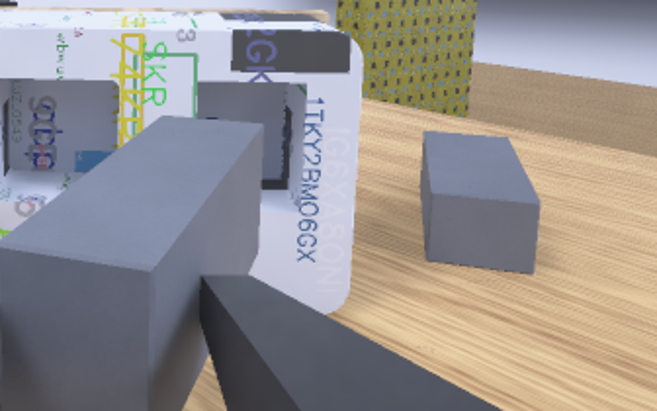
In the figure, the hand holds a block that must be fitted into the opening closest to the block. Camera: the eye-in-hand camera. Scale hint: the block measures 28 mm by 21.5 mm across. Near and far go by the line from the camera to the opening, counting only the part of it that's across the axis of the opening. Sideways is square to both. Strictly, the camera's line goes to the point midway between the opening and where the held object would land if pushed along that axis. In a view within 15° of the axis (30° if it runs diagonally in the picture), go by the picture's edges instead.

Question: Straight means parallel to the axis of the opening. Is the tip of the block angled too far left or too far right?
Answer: Too far right

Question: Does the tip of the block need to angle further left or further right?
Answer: Further left

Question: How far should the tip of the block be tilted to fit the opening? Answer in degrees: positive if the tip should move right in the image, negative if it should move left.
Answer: -16°

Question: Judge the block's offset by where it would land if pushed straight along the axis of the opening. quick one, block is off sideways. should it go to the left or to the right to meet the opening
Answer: to the right

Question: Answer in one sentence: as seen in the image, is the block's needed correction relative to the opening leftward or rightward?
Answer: Its needed correction is rightward.

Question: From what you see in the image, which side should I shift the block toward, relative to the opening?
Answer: The right
